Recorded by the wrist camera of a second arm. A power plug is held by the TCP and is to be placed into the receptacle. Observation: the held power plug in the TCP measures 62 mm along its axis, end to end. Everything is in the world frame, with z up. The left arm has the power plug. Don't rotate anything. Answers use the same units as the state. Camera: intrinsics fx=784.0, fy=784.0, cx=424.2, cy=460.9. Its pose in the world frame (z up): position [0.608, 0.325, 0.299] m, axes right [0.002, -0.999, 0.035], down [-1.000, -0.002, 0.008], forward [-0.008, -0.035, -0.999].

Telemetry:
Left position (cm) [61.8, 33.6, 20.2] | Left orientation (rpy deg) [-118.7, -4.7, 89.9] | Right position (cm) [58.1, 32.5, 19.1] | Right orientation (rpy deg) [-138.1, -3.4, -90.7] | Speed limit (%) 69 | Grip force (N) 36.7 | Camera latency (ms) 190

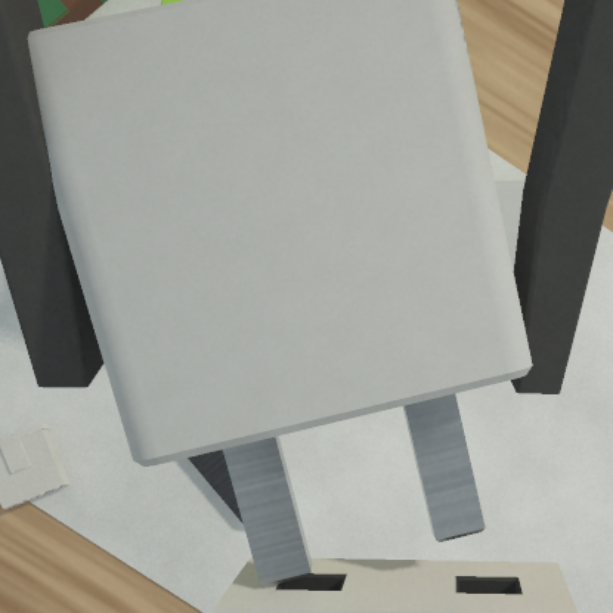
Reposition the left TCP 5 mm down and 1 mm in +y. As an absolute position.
[61.8, 33.7, 19.7]
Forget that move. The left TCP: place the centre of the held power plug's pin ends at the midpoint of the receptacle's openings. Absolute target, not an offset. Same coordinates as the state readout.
[61.5, 33.3, 20.2]
